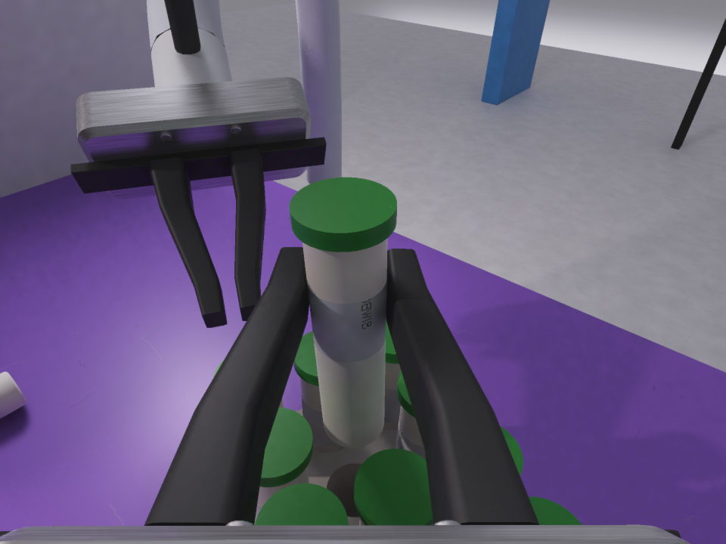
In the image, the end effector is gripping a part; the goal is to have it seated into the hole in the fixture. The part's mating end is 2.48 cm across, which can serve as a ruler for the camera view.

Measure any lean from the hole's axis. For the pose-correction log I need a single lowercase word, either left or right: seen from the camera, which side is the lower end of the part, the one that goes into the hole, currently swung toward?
right

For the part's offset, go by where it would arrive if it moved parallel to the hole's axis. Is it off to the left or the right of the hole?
left

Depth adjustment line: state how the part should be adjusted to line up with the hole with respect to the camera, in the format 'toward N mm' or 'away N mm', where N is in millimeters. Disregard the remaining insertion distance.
toward 2.4 mm

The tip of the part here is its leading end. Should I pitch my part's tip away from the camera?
No.
